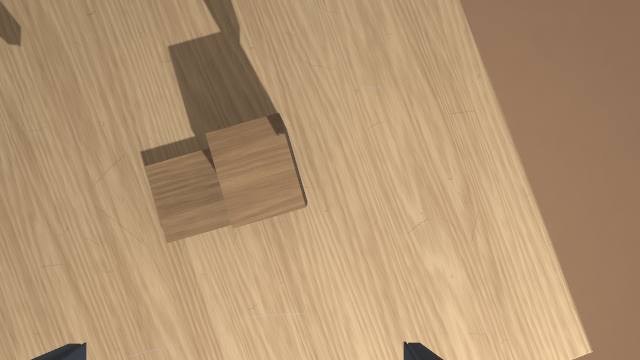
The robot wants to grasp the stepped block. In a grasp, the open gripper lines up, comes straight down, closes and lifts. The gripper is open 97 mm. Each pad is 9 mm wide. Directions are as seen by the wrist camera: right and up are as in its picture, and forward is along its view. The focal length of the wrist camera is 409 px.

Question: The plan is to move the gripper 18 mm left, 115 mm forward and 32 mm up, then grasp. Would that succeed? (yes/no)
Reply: no

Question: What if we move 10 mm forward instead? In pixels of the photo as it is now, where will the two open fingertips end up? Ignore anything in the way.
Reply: (105, 343) and (397, 342)

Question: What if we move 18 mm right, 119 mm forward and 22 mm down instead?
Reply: (231, 307) and (393, 306)

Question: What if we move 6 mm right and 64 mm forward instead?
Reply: (178, 297) and (387, 297)

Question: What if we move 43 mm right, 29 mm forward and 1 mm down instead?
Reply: (244, 327) and (501, 326)
